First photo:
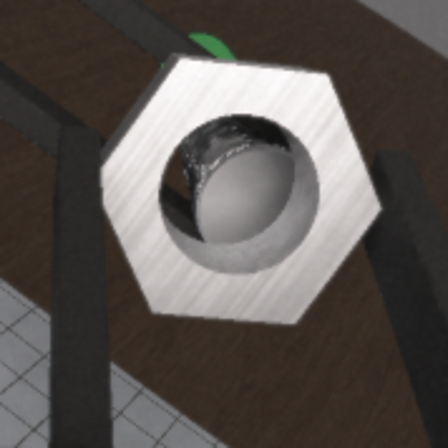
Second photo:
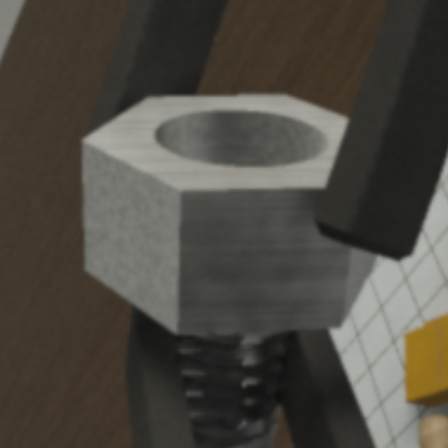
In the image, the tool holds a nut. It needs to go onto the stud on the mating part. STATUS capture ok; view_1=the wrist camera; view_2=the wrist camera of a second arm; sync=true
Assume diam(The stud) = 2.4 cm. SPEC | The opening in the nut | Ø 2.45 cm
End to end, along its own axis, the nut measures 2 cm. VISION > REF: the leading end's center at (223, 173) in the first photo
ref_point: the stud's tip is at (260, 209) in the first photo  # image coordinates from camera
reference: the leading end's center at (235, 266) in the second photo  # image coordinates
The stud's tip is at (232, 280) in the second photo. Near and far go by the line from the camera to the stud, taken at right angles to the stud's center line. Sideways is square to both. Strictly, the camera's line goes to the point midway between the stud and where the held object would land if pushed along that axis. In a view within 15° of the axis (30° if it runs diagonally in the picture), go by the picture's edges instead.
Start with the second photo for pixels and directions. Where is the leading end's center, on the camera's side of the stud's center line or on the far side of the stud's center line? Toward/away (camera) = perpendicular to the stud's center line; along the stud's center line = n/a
camera's side

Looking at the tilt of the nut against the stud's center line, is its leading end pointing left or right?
right

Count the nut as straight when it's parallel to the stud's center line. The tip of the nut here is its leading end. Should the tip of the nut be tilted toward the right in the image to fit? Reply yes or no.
no

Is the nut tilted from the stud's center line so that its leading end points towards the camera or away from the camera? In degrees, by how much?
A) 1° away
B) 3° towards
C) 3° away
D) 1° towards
C

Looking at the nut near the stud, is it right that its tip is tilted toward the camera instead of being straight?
No

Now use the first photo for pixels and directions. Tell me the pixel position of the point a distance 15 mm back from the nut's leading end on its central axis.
(235, 189)

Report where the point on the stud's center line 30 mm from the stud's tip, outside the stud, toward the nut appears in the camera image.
(284, 265)

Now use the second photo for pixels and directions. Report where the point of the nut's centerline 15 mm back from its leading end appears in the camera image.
(240, 172)

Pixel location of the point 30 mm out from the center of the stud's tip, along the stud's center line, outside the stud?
(256, 101)

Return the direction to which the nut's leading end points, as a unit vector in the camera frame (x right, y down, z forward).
[0.02, 0.86, 0.50]

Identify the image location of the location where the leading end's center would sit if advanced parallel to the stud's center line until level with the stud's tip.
(228, 311)

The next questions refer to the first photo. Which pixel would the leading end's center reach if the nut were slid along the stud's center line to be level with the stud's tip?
(219, 163)
